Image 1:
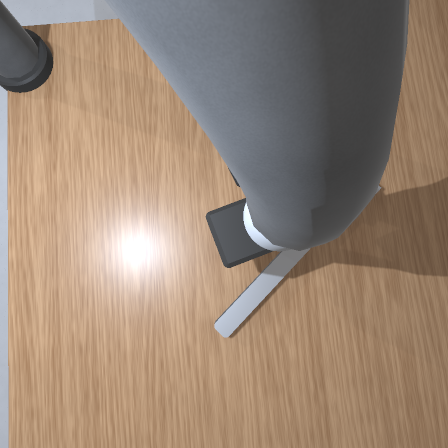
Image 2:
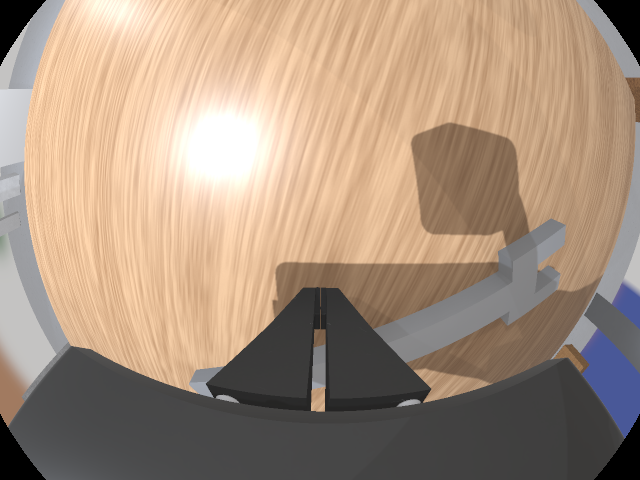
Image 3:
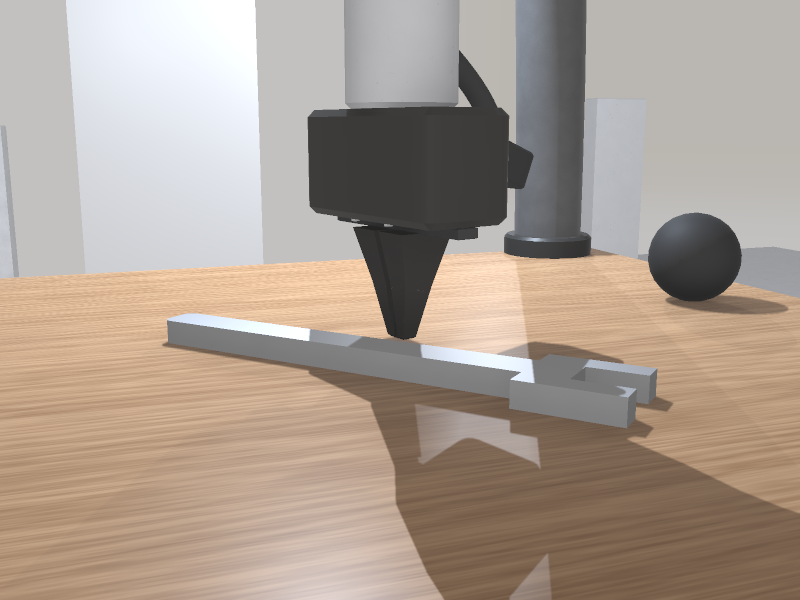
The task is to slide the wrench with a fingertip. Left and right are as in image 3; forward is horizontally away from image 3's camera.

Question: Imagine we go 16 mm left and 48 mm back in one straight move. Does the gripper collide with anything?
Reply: Yes.
